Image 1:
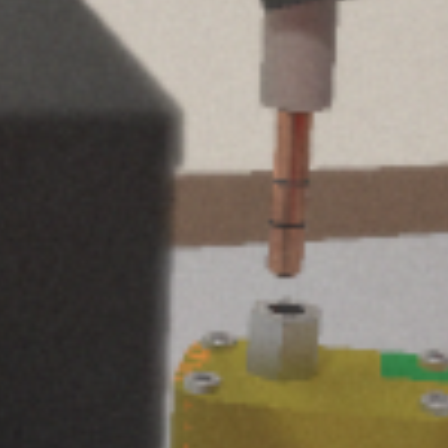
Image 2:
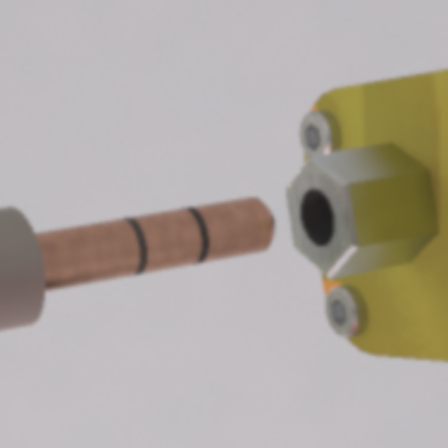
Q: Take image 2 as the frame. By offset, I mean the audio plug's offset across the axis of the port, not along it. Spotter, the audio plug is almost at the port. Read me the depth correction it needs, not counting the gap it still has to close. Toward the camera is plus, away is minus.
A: +1 mm
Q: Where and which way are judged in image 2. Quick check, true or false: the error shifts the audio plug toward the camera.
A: False
